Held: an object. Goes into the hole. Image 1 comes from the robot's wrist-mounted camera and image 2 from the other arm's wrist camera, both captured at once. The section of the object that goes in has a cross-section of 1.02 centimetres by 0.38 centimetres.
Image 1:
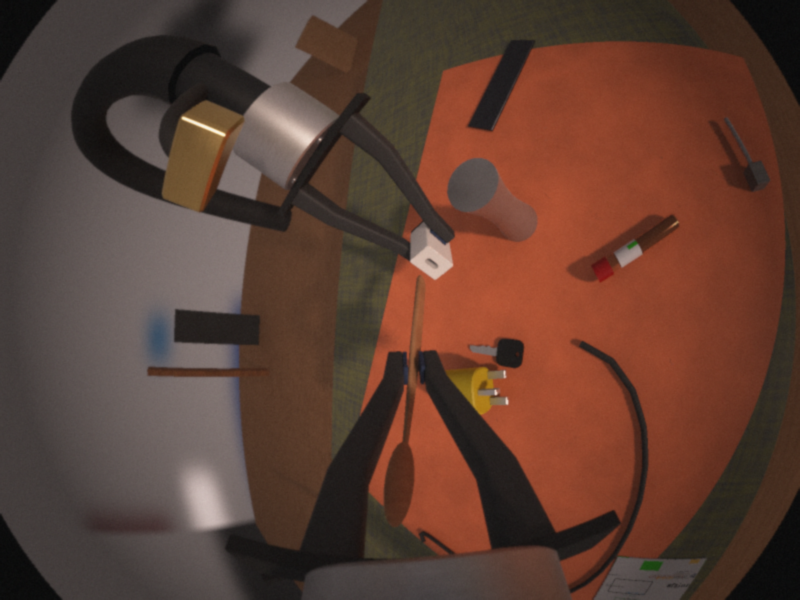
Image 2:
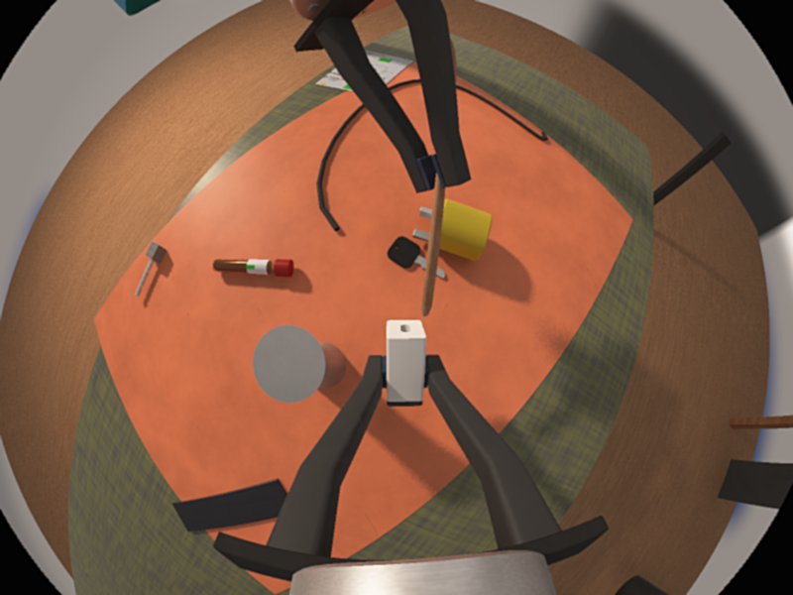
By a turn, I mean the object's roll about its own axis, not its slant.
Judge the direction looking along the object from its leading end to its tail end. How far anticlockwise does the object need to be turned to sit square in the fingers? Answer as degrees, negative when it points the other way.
+25

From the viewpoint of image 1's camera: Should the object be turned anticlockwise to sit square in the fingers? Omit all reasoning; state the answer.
no

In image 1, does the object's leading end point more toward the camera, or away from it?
away

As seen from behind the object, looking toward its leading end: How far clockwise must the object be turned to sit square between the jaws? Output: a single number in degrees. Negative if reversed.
+25
